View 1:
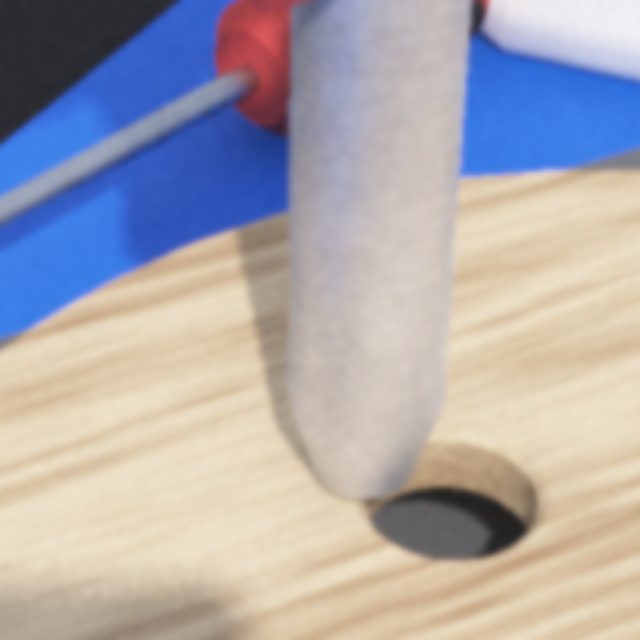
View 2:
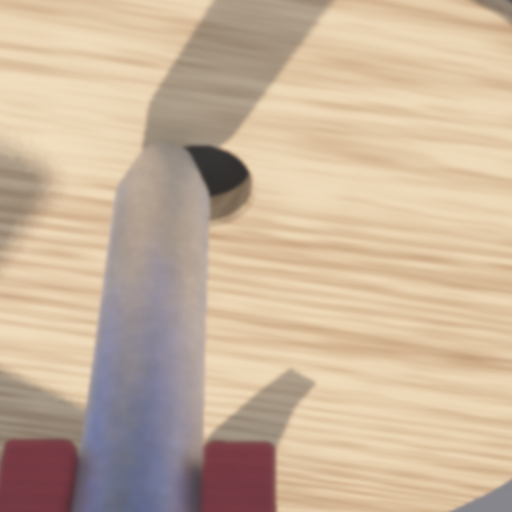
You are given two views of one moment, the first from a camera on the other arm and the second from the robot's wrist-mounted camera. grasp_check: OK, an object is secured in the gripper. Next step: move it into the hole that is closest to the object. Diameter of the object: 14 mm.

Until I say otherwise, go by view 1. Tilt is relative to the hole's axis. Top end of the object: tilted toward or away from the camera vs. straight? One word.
away

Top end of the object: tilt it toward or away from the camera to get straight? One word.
toward

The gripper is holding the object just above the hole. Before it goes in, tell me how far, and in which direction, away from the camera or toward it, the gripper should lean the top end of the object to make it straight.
2 degrees, toward the camera

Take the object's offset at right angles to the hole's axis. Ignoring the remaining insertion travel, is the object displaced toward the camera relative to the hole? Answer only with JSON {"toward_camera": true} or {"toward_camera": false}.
{"toward_camera": false}

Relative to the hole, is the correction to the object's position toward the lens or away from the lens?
Toward the lens

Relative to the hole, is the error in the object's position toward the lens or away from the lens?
Away from the lens

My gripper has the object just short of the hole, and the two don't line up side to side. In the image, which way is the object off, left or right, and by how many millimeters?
Left, 8.2 mm

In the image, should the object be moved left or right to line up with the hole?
Right

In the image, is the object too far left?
Yes
